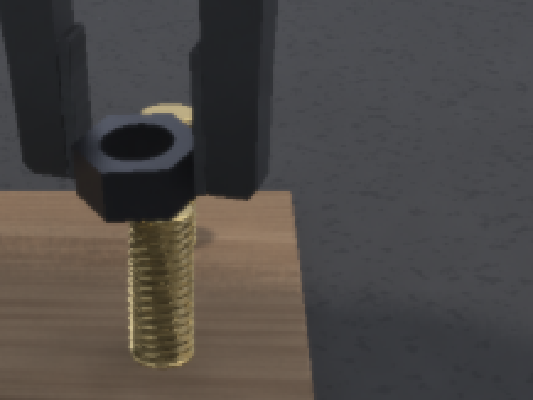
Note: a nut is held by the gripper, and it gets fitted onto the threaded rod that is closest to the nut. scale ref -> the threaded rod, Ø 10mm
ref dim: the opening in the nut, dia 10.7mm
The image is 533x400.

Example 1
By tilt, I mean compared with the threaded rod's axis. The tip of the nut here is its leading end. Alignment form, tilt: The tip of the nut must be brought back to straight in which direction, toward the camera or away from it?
The tip must be brought back 9° toward the camera.
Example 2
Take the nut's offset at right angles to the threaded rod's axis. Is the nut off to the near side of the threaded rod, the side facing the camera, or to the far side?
near
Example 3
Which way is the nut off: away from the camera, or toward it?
toward
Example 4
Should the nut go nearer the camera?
No
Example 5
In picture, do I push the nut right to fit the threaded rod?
Yes
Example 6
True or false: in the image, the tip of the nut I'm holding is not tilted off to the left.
True
